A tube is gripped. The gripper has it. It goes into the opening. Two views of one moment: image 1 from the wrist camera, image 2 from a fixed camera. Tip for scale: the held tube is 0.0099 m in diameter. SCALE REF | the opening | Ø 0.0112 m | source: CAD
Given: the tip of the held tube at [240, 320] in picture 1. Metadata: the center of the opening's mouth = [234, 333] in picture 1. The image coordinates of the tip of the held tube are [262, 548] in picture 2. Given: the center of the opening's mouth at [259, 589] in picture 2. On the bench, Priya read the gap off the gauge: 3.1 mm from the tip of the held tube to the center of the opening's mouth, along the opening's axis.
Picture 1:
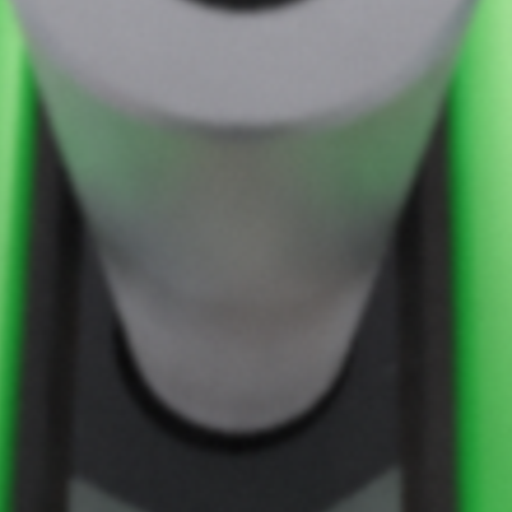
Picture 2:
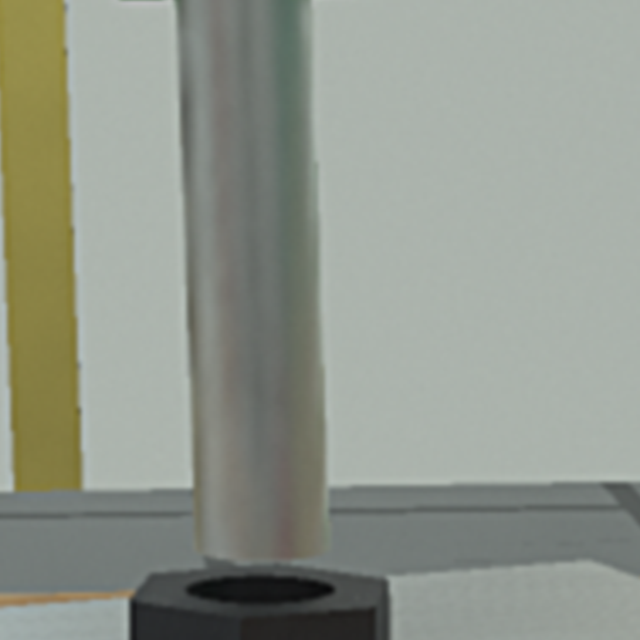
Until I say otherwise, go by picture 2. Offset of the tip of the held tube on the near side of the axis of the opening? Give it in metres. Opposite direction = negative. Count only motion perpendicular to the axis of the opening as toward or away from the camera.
0.000

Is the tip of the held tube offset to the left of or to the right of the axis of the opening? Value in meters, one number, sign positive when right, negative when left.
0.000

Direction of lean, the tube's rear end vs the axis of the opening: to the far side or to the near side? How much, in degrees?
0°

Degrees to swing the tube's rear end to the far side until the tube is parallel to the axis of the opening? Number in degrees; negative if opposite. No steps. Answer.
0

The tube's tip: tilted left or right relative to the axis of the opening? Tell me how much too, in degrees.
0°
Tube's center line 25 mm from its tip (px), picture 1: [240, 256]
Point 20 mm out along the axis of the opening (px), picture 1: [234, 286]
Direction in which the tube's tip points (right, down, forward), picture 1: [-0.01, 0.16, 0.99]
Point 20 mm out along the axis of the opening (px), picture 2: [250, 330]
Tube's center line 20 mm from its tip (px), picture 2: [253, 289]
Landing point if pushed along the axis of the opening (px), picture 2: [263, 588]
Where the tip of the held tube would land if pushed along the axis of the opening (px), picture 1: [239, 327]

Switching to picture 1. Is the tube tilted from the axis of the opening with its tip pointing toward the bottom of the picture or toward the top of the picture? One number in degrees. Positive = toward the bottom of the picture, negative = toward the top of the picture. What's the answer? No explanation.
0

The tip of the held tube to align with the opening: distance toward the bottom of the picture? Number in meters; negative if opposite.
0.000
